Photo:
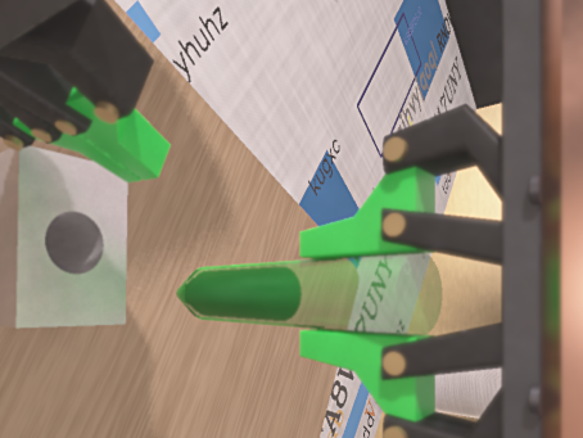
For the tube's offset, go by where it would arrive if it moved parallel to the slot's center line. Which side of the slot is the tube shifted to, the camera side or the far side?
The far side, 37 mm.

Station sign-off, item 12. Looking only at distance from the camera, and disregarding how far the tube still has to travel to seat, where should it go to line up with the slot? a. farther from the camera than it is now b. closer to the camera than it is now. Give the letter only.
b

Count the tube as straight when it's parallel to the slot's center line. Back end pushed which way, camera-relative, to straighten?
Away from the camera.

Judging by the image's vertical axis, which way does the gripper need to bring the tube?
Up

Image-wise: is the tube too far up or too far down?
Too far down

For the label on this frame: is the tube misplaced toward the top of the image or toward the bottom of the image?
Bottom
